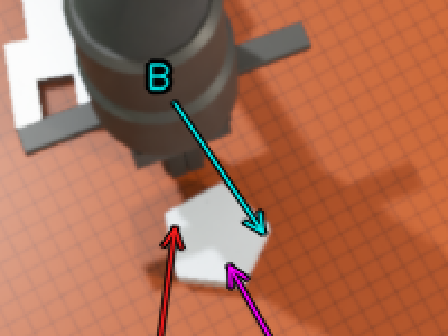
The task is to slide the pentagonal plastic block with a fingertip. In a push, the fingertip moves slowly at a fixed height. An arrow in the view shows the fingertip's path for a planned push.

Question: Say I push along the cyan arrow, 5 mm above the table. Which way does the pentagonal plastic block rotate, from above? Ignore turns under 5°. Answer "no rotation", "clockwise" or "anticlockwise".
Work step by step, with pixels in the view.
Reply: The push goes from (174, 103) to (262, 232).
In the view, it goes mostly down.
The center of mass is at (215, 239).
The push's line passes right of the center of mass.
Pushing down, right of the center of mass, turns it clockwise.
Answer: clockwise
